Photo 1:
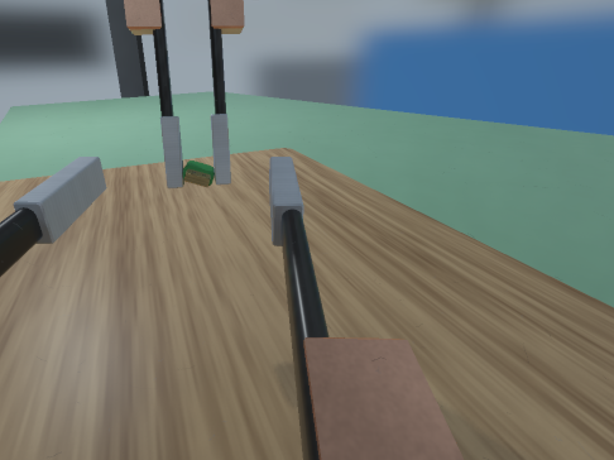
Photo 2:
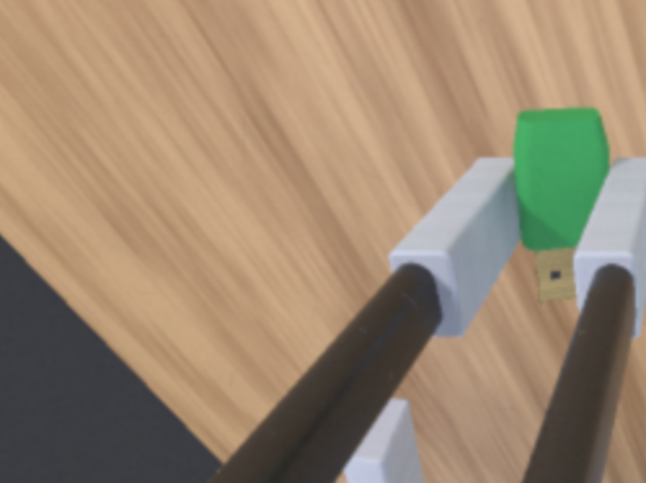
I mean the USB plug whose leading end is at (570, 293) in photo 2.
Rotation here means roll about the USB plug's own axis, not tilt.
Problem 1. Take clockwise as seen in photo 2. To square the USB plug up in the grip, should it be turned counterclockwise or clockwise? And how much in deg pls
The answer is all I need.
Clockwise, 19.9°
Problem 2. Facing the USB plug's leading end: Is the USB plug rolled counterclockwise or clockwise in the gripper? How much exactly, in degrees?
Clockwise, 19.9°
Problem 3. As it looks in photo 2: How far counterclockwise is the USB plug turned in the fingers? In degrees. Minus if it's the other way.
19.9
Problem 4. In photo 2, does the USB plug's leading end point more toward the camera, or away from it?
Away
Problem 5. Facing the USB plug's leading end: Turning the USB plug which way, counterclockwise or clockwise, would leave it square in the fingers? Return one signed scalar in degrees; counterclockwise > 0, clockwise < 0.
19.9
